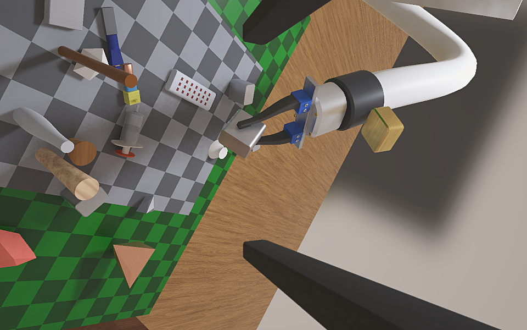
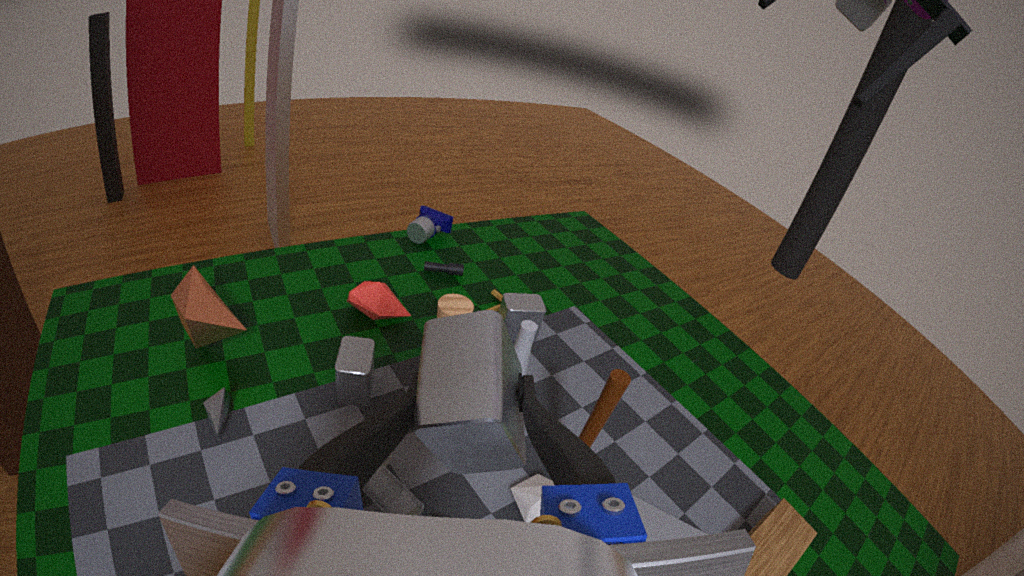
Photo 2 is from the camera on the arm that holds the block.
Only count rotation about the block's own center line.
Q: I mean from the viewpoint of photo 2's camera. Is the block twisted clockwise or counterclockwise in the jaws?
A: counterclockwise
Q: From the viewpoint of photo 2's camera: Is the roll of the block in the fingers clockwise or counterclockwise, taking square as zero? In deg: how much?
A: counterclockwise, 14 deg
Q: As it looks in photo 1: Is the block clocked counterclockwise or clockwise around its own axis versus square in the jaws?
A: clockwise
